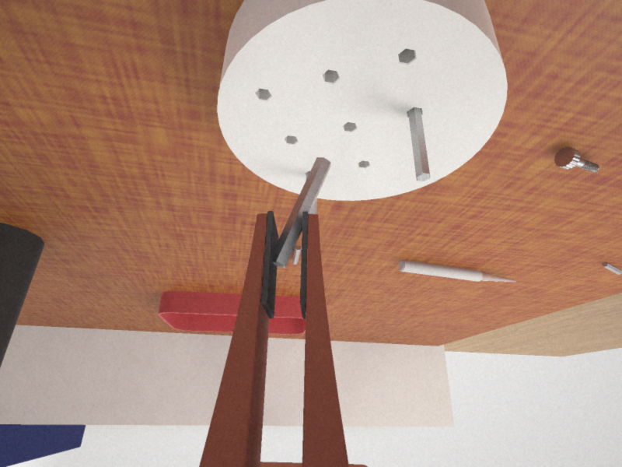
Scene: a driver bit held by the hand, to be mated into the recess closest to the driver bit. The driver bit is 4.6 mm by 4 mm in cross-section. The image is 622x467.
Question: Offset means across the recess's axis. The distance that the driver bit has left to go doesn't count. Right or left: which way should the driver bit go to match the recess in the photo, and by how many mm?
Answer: Right, 1.8 mm
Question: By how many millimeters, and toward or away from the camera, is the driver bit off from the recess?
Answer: 2.9 mm away from the camera.
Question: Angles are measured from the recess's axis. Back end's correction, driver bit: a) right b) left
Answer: a
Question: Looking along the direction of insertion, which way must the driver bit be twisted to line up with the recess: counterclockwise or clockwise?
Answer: counterclockwise
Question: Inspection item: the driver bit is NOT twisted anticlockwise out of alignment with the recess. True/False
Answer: True
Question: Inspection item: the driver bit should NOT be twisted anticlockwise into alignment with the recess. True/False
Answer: False
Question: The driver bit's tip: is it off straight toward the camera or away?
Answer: Toward, by 7°.
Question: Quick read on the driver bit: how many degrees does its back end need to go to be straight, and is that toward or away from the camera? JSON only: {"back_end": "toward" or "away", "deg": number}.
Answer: {"back_end": "toward", "deg": 7}
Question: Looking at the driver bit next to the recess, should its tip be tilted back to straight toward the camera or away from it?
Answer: Its tip should be tilted back away from the camera.
